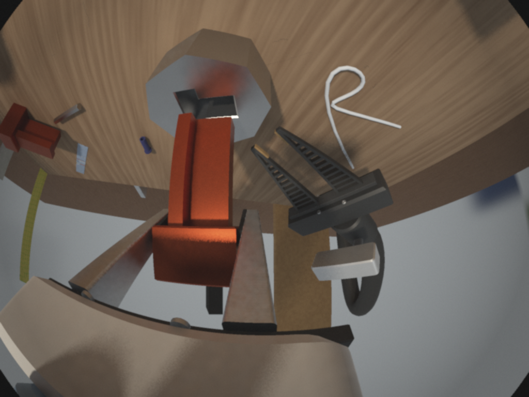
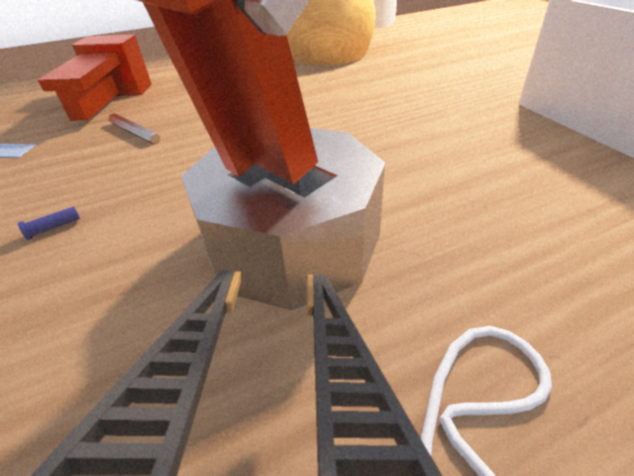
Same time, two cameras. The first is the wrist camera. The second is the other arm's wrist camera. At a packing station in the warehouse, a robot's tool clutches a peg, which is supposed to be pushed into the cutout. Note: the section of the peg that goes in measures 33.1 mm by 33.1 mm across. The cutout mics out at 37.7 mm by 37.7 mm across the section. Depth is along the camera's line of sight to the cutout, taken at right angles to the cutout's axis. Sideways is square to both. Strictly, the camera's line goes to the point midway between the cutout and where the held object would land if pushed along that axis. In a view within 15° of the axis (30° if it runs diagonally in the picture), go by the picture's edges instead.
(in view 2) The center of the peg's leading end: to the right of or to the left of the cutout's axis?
left
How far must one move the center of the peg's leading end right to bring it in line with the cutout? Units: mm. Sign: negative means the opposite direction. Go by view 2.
4.0
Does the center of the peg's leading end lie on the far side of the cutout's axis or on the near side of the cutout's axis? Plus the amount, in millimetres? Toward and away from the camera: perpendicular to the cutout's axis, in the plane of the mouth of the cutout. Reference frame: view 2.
near side, 4.5 mm
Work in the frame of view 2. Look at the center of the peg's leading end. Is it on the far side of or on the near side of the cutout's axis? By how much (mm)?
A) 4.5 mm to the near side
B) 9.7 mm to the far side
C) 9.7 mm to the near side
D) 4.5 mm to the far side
A
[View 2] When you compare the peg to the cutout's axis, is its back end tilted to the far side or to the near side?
near side
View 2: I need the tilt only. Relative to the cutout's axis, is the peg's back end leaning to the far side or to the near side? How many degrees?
near side, 9 deg
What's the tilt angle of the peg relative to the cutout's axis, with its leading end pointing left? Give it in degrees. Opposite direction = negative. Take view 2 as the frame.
-9
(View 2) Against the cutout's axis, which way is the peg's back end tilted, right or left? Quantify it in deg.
left, 9 deg
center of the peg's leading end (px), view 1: [209, 123]
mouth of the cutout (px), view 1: [208, 109]
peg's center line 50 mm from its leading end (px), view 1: [204, 195]
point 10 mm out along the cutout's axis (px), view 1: [205, 119]
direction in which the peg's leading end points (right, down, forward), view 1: [-0.01, -0.99, 0.12]
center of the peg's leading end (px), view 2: [278, 159]
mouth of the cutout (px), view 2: [289, 170]
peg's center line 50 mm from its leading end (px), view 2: [236, 38]
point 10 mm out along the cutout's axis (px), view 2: [286, 150]
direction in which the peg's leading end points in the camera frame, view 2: [0.18, 0.61, 0.77]
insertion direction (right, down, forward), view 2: [0.04, 0.74, 0.67]
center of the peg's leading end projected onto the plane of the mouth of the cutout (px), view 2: [281, 177]
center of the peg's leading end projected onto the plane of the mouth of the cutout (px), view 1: [211, 114]
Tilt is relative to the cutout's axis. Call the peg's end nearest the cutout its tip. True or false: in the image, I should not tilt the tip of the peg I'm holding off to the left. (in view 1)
True
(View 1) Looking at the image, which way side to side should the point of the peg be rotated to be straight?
Right
